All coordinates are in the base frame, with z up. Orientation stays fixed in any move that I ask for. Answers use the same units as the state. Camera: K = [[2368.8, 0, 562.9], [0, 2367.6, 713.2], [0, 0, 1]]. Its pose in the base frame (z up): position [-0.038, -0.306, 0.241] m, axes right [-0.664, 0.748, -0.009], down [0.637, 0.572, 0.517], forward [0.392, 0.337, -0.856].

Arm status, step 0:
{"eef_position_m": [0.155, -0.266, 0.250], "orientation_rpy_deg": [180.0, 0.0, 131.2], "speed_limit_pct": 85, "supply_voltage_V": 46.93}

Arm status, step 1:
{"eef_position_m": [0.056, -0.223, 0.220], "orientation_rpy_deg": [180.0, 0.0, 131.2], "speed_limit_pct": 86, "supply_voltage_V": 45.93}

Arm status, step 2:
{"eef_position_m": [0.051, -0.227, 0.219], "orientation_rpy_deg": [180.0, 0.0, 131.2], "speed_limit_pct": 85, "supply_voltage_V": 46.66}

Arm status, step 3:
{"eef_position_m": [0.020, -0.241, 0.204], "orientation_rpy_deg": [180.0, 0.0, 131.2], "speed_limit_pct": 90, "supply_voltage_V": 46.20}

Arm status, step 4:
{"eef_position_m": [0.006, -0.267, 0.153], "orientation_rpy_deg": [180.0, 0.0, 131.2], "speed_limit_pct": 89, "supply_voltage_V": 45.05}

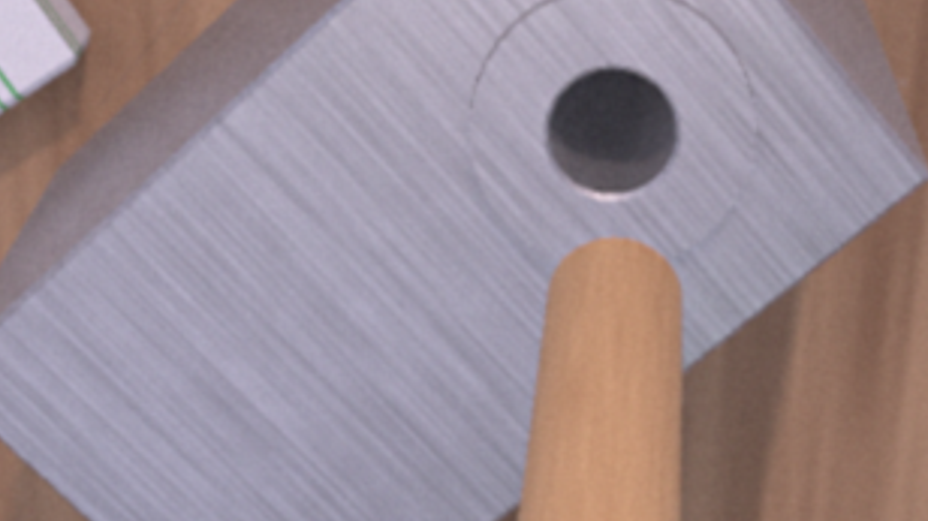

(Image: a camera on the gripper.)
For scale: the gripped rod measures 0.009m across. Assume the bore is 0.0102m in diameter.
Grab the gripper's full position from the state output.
[0.006, -0.267, 0.153]

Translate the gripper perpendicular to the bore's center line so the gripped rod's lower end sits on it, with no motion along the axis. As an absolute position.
[0.006, -0.267, 0.153]

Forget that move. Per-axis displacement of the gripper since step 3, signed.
[-0.014, -0.026, -0.051]

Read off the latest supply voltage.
45.05 V
